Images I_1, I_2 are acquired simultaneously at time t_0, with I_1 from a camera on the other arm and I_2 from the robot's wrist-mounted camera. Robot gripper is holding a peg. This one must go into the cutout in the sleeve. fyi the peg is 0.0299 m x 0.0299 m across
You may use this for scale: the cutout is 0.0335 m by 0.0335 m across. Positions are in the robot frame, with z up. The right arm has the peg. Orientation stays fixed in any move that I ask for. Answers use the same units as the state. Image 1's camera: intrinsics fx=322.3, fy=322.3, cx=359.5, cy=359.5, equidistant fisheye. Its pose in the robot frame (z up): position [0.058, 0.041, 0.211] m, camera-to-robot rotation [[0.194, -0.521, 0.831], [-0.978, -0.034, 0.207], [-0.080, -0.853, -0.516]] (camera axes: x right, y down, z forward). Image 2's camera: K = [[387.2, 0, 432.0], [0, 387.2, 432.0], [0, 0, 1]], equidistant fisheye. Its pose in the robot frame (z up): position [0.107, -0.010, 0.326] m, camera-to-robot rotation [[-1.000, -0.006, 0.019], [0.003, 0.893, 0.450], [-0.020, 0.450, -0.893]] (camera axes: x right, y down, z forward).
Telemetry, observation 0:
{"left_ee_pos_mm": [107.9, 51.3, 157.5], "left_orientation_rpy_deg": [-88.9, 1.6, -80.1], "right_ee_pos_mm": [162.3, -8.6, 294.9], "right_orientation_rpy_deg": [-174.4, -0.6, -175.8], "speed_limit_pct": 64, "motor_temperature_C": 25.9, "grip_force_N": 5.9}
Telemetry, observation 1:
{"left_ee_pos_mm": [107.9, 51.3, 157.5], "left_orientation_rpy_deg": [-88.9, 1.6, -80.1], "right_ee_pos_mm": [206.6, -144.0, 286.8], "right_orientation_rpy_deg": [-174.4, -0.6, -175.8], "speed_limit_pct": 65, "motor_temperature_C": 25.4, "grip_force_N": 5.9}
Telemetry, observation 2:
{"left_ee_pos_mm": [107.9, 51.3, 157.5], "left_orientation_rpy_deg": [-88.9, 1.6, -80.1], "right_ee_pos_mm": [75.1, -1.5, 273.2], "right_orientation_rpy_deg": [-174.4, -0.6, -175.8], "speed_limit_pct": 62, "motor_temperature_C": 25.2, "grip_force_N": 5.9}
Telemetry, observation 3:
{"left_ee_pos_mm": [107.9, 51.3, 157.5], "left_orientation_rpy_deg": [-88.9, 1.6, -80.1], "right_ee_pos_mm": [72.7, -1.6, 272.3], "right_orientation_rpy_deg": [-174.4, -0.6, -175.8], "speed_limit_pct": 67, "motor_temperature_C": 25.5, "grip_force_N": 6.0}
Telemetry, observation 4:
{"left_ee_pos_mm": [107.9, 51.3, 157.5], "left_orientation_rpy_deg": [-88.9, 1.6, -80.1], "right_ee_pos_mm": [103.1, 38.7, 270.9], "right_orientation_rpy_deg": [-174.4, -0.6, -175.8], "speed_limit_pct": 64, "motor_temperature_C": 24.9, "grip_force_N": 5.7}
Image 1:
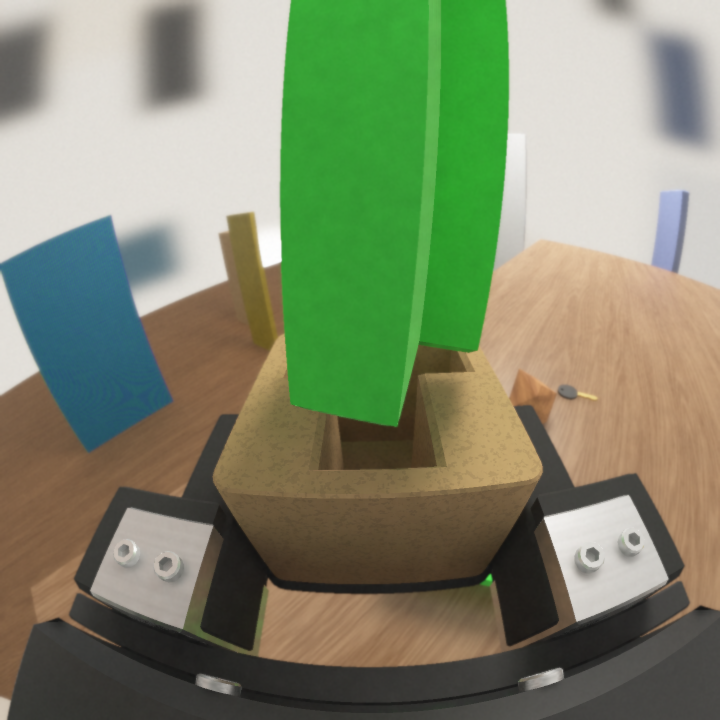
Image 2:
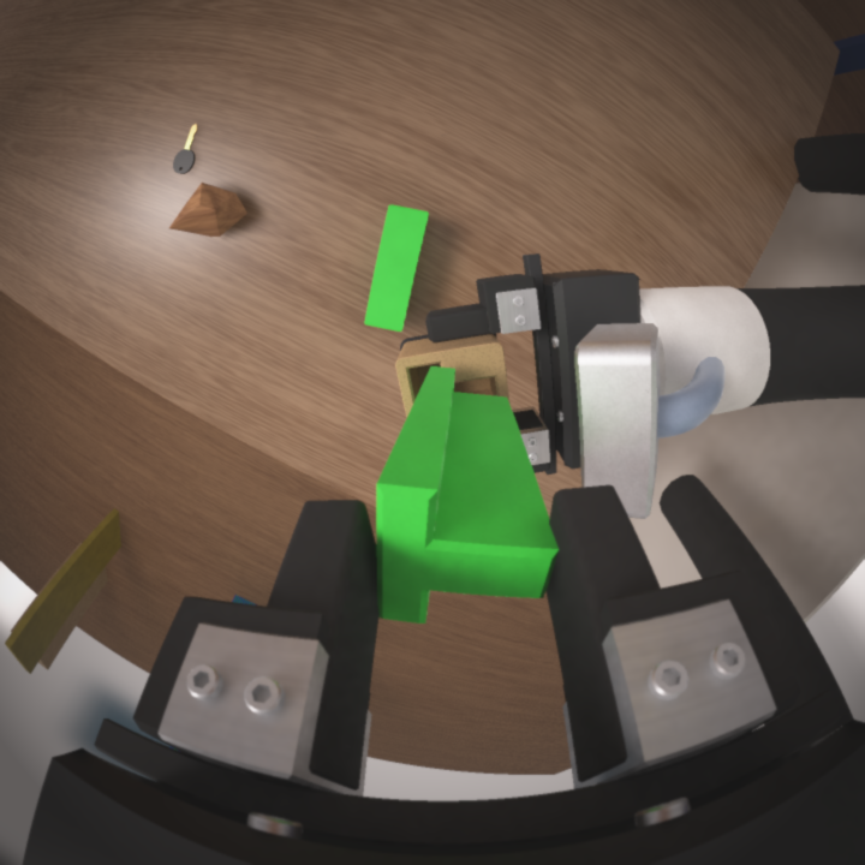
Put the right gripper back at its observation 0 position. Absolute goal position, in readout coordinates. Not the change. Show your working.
Now at [103.1, 38.7, 270.9]
Move by [59.2, -47.3, 24.0]
x: 103.1 + 59.2 = 162.3
y: 38.7 - 47.3 = -8.6
z: 270.9 + 24.0 = 294.9
Final answer: [162.3, -8.6, 294.9]

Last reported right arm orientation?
[-174.4, -0.6, -175.8]

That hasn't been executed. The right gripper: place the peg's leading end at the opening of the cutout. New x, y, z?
[106.8, 39.5, 263.6]
